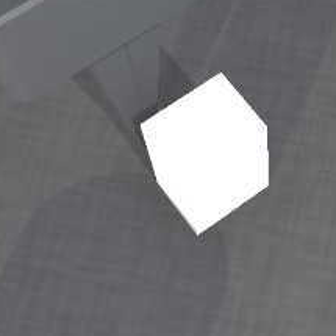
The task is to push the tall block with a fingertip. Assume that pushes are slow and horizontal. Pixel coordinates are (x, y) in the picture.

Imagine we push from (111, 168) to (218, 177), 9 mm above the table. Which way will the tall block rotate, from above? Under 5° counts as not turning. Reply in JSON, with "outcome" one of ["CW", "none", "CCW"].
{"outcome": "CCW"}
